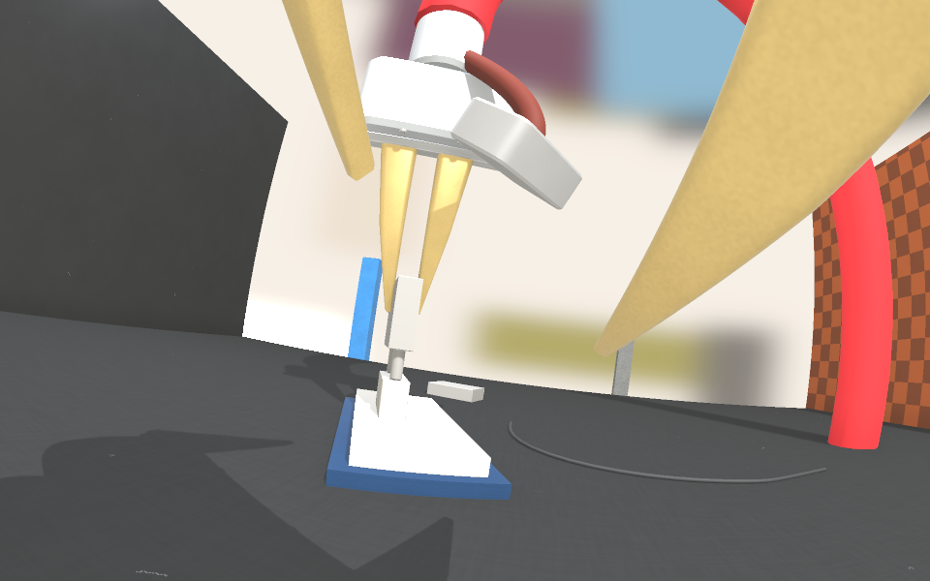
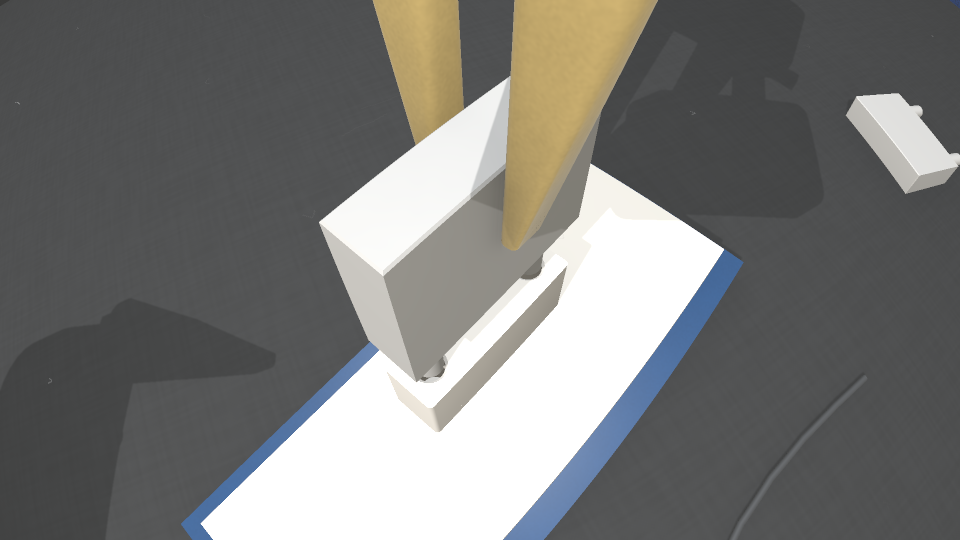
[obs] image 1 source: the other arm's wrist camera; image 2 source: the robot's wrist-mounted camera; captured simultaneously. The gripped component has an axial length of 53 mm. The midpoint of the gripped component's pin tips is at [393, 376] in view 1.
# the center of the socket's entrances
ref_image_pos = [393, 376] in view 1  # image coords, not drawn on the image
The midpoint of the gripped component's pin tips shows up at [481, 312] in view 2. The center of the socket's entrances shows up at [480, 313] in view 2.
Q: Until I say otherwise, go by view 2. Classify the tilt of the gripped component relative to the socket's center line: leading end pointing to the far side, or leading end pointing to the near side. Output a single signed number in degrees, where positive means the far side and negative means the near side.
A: 0

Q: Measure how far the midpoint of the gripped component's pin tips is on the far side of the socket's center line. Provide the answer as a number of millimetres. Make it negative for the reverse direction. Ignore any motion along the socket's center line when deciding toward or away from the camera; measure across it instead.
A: 0

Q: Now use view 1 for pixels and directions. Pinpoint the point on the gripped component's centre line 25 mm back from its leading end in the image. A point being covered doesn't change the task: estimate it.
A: [399, 331]

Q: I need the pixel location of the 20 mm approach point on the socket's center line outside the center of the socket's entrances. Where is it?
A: [398, 340]

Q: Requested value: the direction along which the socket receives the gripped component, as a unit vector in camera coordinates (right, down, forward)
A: [-0.13, 0.98, -0.11]

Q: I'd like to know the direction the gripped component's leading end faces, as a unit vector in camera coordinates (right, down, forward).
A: [-0.13, 0.98, -0.11]

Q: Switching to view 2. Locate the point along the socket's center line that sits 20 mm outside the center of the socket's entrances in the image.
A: [480, 265]

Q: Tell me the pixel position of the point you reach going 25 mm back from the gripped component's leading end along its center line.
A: [480, 249]

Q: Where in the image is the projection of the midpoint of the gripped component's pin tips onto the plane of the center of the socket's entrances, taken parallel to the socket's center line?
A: [481, 312]

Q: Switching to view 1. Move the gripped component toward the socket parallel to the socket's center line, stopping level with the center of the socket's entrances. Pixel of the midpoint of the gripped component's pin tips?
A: [393, 376]

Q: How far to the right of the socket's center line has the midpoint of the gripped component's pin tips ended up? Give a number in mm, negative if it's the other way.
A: 0
